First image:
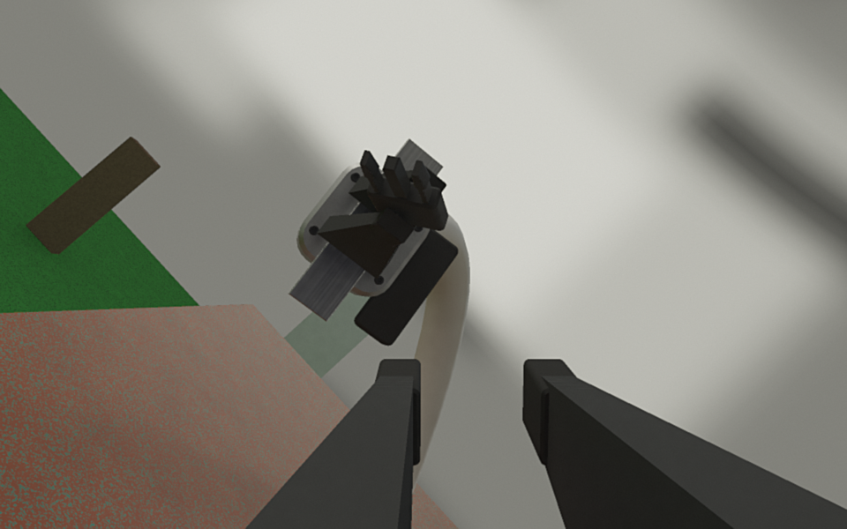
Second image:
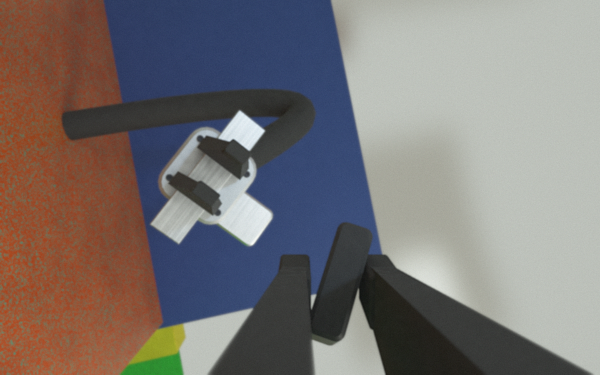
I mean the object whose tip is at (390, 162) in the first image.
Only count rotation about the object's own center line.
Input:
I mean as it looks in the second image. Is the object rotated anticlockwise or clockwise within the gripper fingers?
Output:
Clockwise

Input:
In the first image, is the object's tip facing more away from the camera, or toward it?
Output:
Toward

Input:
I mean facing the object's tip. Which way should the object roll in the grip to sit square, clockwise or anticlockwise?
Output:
Clockwise

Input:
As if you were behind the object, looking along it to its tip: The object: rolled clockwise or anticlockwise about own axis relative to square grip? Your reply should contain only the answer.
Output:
Clockwise

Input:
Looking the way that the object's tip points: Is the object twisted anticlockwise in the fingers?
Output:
No
